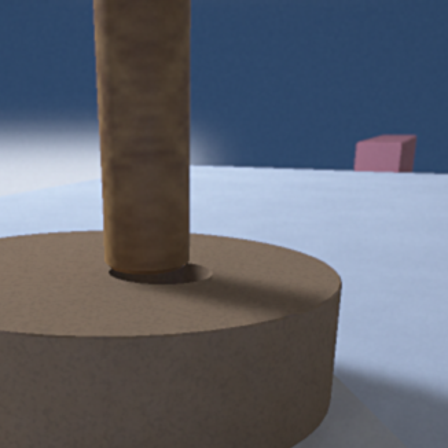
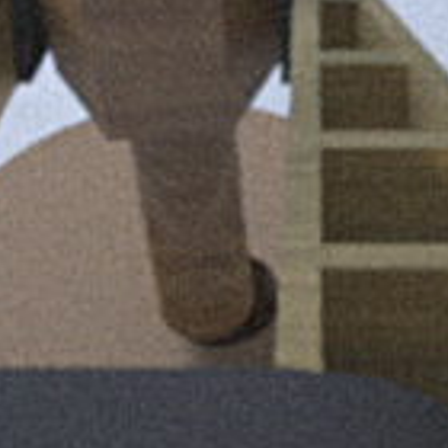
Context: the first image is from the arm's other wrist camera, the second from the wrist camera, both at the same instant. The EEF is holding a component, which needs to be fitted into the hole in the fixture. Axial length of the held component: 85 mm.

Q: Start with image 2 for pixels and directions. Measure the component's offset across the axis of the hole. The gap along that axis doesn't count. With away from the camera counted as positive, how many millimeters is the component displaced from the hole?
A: -2.1 mm

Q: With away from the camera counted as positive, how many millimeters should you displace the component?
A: 2.1 mm

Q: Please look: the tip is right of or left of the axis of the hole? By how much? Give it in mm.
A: Left, 2.8 mm

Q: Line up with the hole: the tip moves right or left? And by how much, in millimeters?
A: Right, 2.8 mm

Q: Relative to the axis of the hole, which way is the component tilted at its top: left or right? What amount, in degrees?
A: Left, 2 degrees

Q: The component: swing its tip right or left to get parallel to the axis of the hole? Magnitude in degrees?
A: Left, 2 degrees

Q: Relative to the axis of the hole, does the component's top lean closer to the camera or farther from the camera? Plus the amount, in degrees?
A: Closer, 2 degrees

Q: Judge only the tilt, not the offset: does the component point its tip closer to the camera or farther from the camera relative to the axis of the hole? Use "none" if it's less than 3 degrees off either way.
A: none
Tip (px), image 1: (147, 264)
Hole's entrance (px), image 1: (160, 271)
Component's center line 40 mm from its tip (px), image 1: (142, 27)
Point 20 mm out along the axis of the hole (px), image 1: (161, 163)
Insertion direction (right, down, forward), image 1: [0.00, 0.95, 0.31]
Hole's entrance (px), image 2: (222, 296)
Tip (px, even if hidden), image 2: (205, 301)
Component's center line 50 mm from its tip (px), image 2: (175, 88)
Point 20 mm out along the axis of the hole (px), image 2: (216, 216)
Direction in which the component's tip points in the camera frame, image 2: [0.03, 0.77, 0.63]
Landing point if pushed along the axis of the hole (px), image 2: (206, 308)
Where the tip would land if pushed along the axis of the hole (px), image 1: (147, 274)

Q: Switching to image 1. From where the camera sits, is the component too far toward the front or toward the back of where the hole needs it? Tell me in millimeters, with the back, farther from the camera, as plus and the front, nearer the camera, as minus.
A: -2.5 mm

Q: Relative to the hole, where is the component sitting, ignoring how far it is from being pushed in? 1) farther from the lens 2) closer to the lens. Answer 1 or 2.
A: 2

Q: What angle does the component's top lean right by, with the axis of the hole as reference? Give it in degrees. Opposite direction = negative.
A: -1
